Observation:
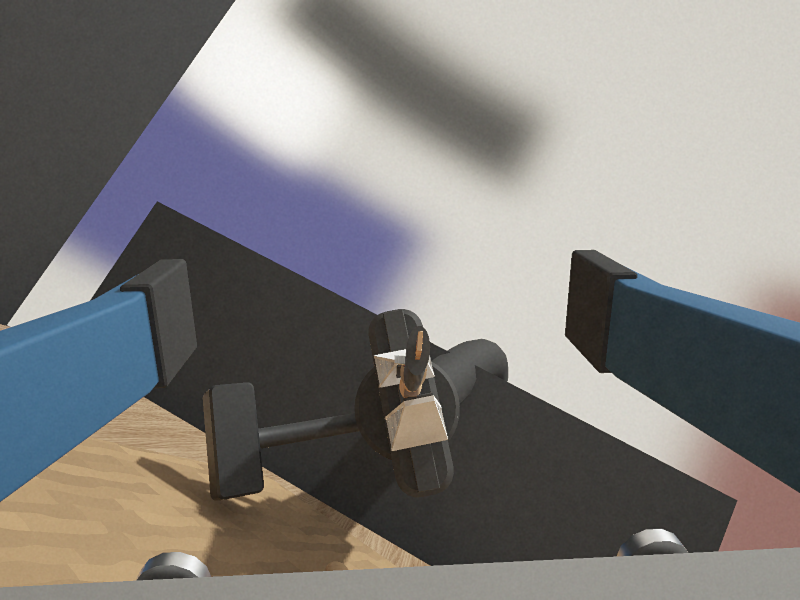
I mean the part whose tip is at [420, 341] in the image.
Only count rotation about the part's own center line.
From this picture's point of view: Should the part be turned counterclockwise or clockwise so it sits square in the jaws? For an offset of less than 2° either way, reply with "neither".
Counterclockwise
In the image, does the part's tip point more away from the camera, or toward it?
Toward
